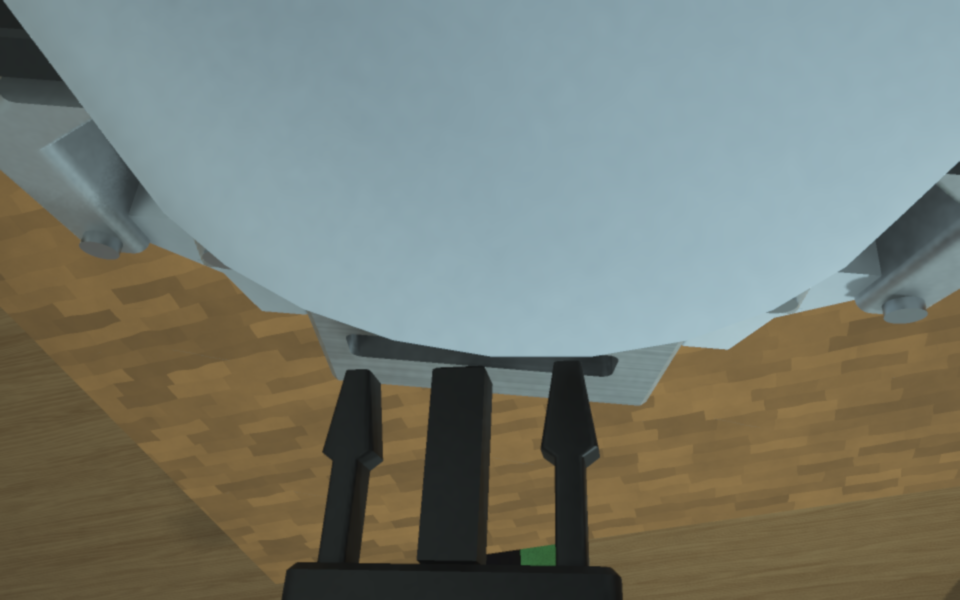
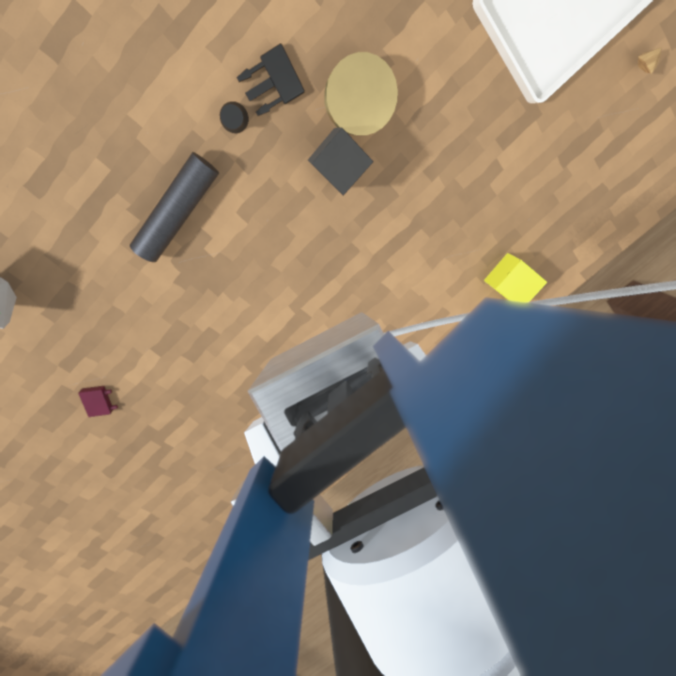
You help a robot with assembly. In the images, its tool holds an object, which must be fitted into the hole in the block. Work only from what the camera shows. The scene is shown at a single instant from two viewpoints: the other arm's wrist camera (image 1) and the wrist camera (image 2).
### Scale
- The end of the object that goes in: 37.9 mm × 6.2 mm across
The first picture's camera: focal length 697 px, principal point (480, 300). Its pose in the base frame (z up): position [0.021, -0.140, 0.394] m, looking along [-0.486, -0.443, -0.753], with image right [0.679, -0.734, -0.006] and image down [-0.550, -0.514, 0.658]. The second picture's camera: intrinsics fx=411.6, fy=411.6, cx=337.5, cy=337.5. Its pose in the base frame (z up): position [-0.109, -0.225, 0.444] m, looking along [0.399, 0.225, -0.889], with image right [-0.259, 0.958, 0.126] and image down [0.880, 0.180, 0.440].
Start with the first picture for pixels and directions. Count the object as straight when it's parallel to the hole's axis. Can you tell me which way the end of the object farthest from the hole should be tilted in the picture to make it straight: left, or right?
Left
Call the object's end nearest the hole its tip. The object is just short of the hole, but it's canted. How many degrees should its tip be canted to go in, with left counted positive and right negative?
-2°
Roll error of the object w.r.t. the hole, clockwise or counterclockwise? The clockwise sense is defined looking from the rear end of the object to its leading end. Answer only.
Counterclockwise
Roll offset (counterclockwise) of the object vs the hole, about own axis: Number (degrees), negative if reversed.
12
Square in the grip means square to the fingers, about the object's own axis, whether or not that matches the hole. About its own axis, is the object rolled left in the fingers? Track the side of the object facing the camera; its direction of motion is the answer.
No
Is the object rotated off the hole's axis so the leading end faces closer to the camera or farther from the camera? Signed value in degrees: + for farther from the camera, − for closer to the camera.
0
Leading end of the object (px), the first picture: (463, 373)
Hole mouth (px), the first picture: (481, 356)
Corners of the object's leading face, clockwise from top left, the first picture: (344, 369), (580, 360), (583, 377), (358, 386)
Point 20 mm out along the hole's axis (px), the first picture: (469, 492)
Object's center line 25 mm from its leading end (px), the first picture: (452, 555)
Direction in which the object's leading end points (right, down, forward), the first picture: [0.04, -0.87, 0.49]
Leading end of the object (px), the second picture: (342, 393)
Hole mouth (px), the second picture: (336, 394)
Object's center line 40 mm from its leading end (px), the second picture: (344, 437)
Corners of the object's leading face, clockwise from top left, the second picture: (299, 417), (375, 356), (386, 370), (310, 430)
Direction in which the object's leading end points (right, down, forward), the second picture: [0.00, -0.14, 0.99]
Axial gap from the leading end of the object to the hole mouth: 3.1 mm
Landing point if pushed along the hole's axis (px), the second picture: (342, 391)
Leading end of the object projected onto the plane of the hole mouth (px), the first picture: (465, 354)
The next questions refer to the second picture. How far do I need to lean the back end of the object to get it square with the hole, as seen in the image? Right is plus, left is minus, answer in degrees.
2°
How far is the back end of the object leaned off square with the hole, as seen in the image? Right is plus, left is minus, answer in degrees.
-2°
